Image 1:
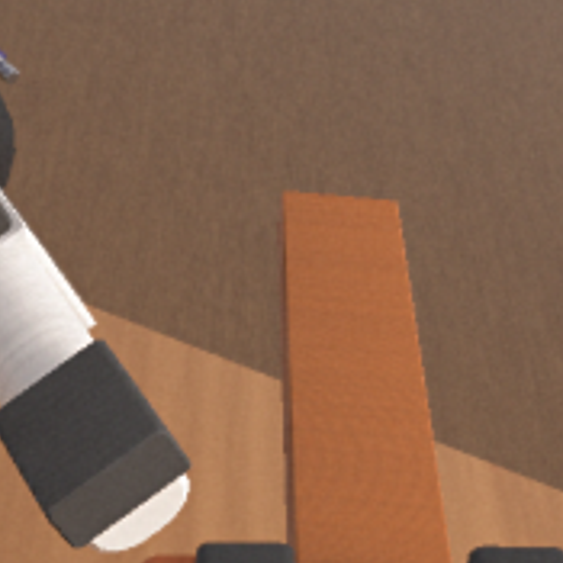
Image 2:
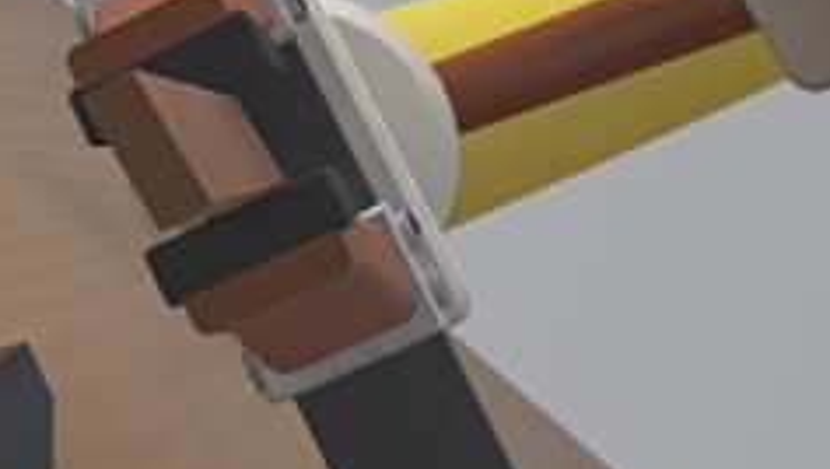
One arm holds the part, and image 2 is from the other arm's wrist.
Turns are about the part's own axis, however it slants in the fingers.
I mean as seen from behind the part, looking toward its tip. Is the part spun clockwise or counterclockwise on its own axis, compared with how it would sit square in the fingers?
Clockwise

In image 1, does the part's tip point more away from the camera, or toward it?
Away

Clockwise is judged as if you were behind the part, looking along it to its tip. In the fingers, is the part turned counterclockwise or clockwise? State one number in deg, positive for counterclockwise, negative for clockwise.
-5
